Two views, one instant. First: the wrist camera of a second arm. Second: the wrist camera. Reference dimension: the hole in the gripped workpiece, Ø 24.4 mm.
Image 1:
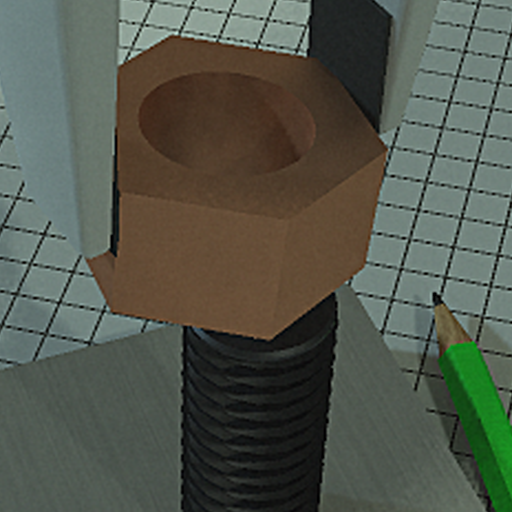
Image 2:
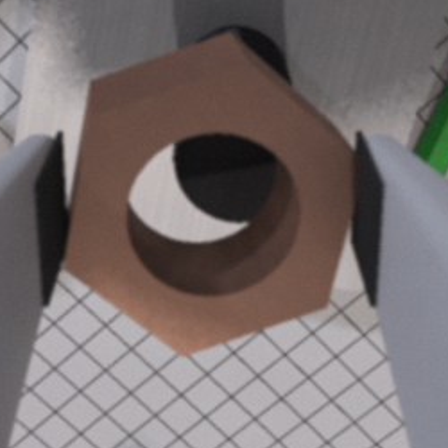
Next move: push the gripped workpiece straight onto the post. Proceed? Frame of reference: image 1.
Not yet. Tilt the gripped workpiece's back end 4° to the left and 5° nearer to the camera, pivoting on its leading end. Move the gripped workpiece 7 mm to the right and 1 mm further from the camera. Then guide it straight on.
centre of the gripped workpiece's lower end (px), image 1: [212, 243]
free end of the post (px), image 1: [260, 300]
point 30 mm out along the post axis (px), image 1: [269, 140]
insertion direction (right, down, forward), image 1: [0.02, 0.60, 0.80]
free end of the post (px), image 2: [241, 162]
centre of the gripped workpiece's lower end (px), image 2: [199, 170]
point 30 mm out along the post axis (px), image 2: [247, 233]
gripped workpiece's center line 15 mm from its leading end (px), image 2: [210, 203]
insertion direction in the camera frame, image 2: [0.00, -0.38, 0.92]
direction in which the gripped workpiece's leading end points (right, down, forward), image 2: [-0.11, -0.36, 0.93]
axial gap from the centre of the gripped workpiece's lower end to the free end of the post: 12 mm
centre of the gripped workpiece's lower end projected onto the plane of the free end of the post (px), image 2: [200, 144]
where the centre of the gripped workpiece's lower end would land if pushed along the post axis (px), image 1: [211, 305]

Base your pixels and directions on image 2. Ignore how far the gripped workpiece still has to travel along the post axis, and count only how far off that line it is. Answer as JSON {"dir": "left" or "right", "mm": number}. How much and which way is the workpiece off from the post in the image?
{"dir": "left", "mm": 7}

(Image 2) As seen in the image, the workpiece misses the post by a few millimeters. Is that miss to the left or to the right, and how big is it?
To the left, 7 mm
